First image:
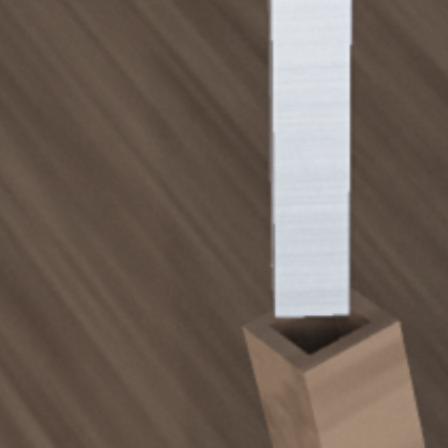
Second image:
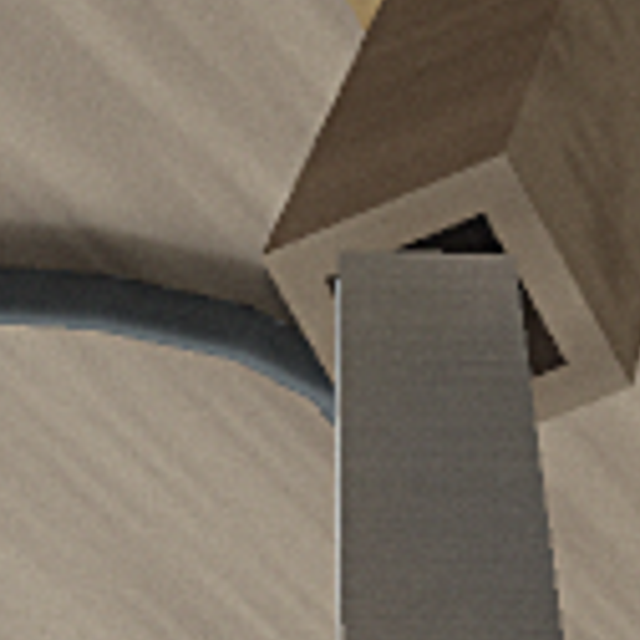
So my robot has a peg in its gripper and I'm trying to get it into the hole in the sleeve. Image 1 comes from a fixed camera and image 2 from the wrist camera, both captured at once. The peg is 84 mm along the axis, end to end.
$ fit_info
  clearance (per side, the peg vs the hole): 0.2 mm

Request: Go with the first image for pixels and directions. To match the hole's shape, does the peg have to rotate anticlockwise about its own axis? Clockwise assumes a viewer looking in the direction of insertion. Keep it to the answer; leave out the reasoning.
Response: yes
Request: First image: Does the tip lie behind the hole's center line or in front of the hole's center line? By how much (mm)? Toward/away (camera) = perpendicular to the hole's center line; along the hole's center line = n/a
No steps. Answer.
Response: 1 mm behind
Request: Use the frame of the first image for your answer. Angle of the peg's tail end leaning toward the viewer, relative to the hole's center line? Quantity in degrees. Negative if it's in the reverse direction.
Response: -4
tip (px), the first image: (309, 298)
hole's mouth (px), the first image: (319, 323)
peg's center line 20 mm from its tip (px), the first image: (309, 137)
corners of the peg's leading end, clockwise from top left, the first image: (271, 282), (342, 280), (348, 314), (275, 317)
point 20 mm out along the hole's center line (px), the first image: (285, 175)
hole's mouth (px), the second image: (445, 321)
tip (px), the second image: (423, 334)
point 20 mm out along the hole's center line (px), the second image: (368, 531)
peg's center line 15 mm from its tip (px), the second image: (432, 468)
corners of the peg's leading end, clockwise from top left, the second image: (336, 251), (514, 253), (509, 417), (334, 414)
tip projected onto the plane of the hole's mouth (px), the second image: (435, 305)
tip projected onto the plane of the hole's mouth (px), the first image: (314, 320)
